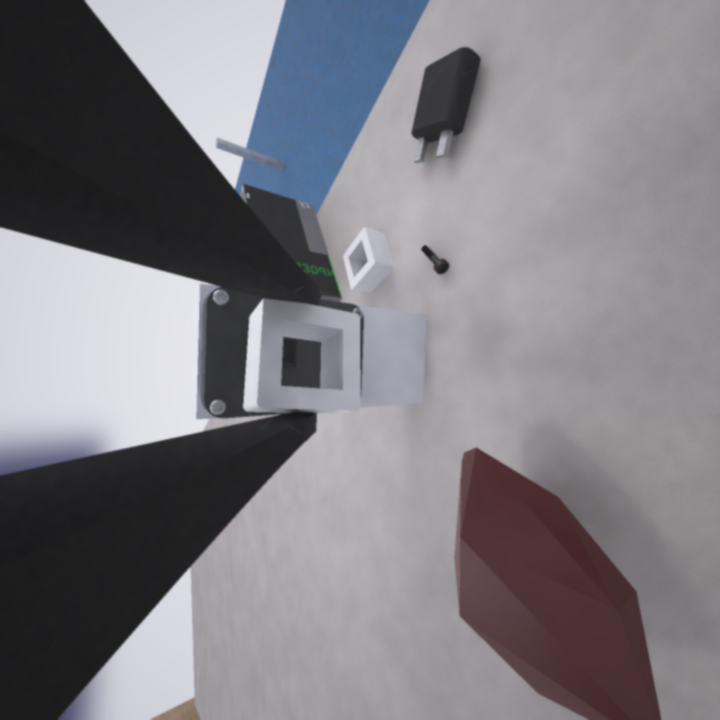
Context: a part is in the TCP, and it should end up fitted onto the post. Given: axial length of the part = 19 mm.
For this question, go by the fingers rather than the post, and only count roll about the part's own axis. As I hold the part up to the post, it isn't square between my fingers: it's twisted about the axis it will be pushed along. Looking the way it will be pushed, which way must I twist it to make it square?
Counterclockwise

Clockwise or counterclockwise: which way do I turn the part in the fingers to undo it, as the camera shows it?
counterclockwise

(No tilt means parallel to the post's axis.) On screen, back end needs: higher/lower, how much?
Lower, 12°

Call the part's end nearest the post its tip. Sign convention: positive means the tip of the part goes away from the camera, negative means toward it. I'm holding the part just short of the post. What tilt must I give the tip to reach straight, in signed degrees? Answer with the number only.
-3

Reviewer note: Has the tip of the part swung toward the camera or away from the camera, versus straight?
The tip has swung 3° away from the camera.

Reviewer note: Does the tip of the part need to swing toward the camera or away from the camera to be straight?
The tip needs to swing 3° toward the camera.

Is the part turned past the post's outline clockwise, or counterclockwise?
clockwise

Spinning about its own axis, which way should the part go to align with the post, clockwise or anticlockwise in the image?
It should go anticlockwise.

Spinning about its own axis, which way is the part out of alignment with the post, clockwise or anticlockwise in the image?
It's out clockwise.

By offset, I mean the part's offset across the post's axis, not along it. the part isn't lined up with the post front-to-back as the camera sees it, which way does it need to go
forward, toward the camera

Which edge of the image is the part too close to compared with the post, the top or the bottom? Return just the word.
bottom

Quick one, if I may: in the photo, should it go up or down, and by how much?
Up, 4.5 mm

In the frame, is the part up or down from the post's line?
It's down from the line in the frame.
